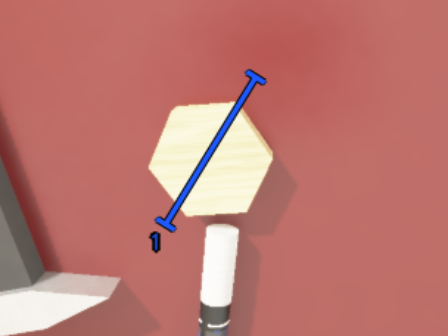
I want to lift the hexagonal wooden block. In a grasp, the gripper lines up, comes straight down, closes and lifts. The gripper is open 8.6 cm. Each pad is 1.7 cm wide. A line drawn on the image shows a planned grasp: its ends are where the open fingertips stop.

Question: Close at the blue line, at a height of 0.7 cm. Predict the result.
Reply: It's held firmly, and lifts cleanly.
